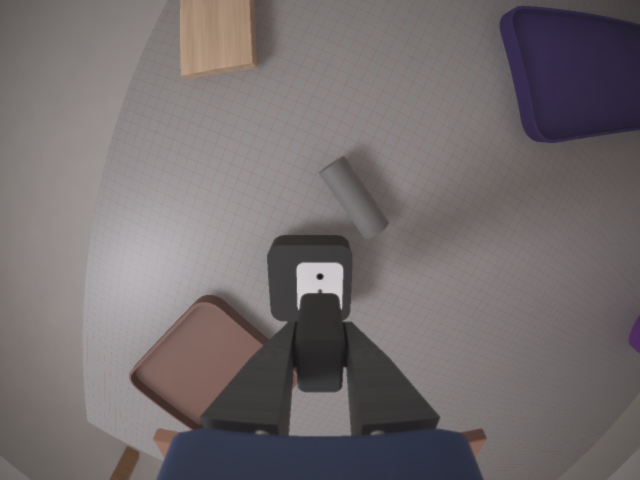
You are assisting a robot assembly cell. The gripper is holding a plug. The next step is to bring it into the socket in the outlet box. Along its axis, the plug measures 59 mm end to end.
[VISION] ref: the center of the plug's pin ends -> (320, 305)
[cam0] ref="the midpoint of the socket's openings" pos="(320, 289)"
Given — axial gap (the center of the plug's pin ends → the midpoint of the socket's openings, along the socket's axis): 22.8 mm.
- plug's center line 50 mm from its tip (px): (319, 355)
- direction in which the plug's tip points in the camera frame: [0.00, -0.30, 0.95]
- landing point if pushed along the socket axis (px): (320, 289)

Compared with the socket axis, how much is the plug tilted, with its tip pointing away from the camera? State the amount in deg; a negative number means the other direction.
0.0

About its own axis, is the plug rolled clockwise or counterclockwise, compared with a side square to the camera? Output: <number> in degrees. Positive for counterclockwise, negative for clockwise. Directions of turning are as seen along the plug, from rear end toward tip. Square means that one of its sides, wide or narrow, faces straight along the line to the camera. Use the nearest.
0.0

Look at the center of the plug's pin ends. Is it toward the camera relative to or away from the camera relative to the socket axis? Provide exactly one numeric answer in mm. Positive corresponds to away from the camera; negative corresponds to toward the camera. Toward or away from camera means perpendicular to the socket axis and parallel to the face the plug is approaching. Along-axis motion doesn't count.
0
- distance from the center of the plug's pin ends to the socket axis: 0 mm
